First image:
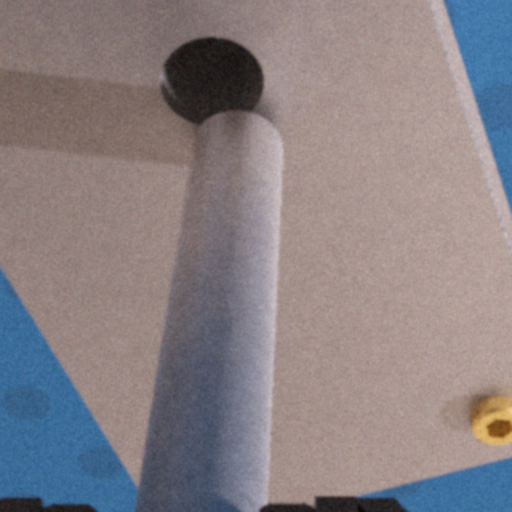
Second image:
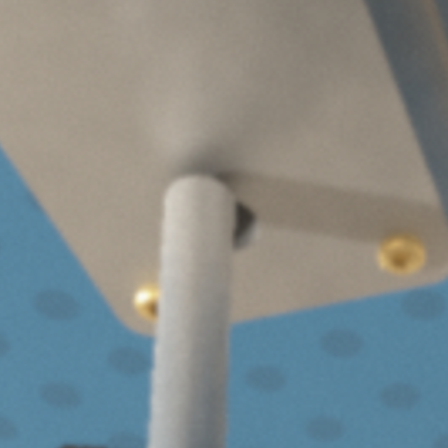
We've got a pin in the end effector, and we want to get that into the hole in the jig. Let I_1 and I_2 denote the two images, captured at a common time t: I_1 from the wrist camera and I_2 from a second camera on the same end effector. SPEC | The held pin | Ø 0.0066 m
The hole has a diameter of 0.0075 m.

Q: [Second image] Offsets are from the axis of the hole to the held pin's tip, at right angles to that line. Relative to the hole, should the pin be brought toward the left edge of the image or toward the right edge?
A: It should be brought toward the right edge.

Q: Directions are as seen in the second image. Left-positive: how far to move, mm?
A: -2.5 mm

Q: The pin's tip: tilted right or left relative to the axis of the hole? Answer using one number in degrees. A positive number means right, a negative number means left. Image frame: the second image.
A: -3.6

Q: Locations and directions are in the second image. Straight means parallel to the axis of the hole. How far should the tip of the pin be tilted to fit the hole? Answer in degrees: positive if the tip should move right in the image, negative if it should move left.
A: +3.6°

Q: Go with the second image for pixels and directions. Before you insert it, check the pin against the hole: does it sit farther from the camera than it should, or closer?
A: Closer

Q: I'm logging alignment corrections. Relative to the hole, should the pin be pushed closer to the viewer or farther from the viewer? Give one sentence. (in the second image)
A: It should be pushed farther from the viewer.
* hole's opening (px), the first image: x=212, y=82
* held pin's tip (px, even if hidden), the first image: x=237, y=145
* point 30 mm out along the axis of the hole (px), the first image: x=205, y=390
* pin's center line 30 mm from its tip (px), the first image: x=204, y=472
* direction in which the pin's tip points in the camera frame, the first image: [0.06, -0.53, 0.85]
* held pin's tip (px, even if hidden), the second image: x=200, y=198
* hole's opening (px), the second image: x=222, y=225
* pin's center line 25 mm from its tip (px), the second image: x=190, y=400
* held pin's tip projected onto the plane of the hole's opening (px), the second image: x=201, y=189
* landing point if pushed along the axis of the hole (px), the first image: x=237, y=135
